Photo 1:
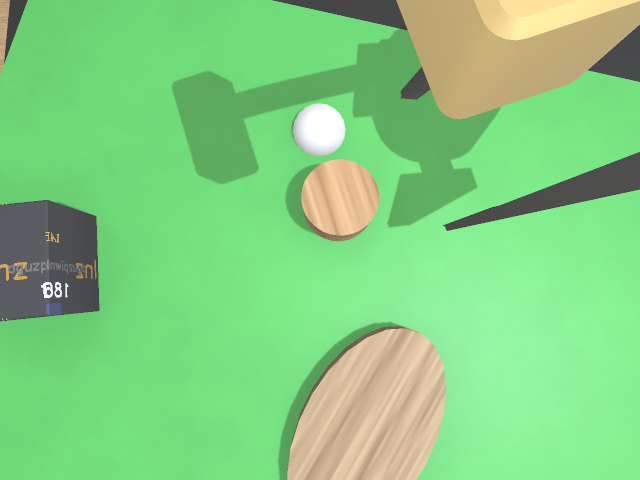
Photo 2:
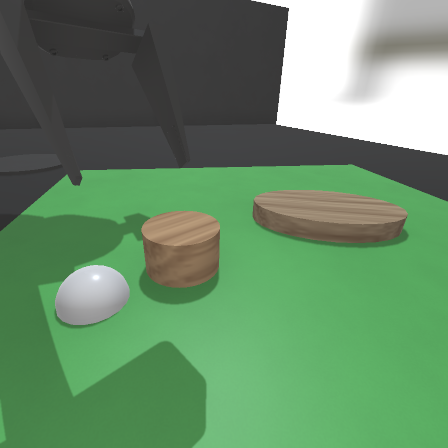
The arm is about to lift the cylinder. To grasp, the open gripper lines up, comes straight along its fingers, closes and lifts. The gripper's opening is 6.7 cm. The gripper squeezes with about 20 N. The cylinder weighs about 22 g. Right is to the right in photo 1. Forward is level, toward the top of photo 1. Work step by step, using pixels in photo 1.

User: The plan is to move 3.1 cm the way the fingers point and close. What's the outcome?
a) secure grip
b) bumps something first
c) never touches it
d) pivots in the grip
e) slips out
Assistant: Open fingertips: (369, 128) and (404, 240)
Their height above the table: 2.0 cm
Way in: clear.
Between the pads: nothing. They close 0.2 cm to the side of it.
Answer: c
